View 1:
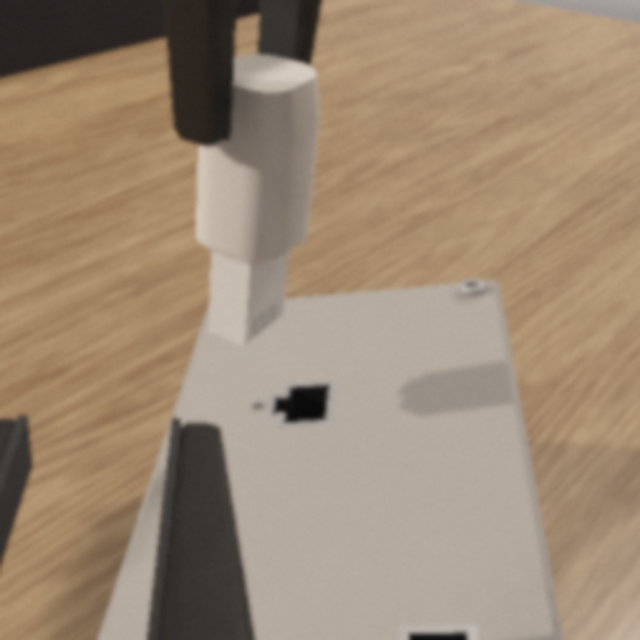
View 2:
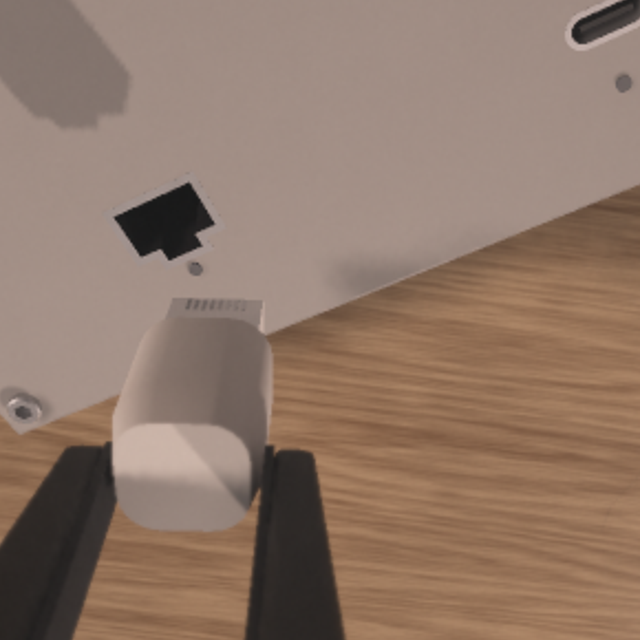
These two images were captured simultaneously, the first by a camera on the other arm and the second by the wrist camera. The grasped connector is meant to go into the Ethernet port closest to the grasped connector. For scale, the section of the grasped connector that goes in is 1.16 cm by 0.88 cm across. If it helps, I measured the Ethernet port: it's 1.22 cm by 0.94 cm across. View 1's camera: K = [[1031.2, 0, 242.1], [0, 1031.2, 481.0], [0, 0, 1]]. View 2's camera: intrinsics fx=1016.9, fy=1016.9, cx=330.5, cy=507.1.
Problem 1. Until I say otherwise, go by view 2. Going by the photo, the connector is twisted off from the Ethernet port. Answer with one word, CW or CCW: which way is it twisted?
CW

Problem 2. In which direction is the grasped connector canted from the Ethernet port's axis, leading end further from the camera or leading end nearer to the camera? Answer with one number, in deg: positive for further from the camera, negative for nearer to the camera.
12

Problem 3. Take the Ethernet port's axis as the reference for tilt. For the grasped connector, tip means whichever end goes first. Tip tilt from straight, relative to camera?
12° away from the camera.

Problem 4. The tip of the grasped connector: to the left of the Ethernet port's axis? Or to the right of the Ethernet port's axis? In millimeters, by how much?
Right, 8.6 mm

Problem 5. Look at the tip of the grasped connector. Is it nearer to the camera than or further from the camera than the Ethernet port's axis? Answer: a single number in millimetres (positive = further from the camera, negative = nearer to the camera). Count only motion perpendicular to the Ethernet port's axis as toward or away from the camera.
2.5
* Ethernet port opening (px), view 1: (307, 403)
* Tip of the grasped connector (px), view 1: (246, 324)
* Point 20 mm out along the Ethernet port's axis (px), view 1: (292, 297)
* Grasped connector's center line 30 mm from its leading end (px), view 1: (259, 138)
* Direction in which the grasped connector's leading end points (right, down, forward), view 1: [-0.05, 0.77, 0.64]
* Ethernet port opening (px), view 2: (164, 220)
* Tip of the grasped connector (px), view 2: (219, 322)
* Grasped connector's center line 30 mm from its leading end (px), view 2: (193, 434)
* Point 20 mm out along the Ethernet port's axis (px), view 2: (152, 303)
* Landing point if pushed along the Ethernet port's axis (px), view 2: (224, 245)
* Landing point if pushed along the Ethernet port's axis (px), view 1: (263, 423)

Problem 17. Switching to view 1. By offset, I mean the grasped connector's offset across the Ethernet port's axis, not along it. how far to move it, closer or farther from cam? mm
farther, 4.3 mm

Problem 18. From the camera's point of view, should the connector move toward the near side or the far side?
Toward the far side.

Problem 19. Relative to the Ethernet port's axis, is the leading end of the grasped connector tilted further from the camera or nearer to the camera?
Further
